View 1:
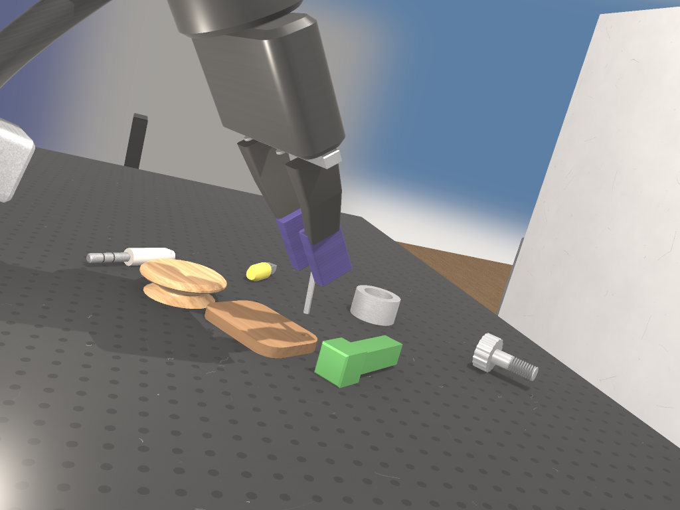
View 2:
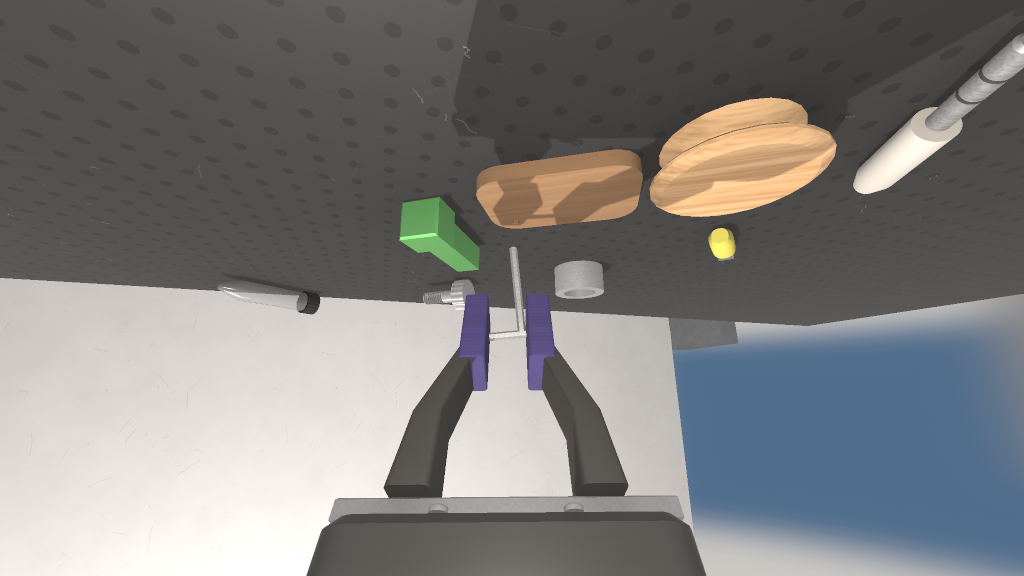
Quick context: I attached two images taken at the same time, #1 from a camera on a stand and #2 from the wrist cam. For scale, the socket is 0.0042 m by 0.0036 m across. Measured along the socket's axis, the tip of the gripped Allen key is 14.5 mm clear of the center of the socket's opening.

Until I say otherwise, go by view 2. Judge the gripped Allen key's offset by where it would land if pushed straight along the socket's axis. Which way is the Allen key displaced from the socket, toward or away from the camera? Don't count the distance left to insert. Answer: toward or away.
toward
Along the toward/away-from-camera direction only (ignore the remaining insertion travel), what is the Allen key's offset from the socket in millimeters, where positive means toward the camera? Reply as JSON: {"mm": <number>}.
{"mm": 4.1}
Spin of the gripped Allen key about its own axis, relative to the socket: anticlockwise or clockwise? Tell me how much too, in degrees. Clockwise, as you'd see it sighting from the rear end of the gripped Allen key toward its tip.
Hard to tell from this view: probably between 41° clockwise and 7° anticlockwise. A closer look or another angle would help.
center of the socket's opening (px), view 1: (304, 335)
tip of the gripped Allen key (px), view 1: (306, 313)
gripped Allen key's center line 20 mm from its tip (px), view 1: (312, 280)
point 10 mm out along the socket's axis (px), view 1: (309, 319)
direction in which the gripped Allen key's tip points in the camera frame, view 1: [-0.19, 0.97, 0.16]
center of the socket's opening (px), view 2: (515, 222)
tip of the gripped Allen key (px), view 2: (513, 247)
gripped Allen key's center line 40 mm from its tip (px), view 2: (522, 334)
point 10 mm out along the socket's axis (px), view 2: (515, 241)
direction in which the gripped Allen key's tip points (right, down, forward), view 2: [-0.09, -0.95, 0.28]
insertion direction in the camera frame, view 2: [-0.01, -0.97, 0.26]
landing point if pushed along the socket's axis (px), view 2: (512, 218)
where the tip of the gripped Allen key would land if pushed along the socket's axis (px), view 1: (300, 335)
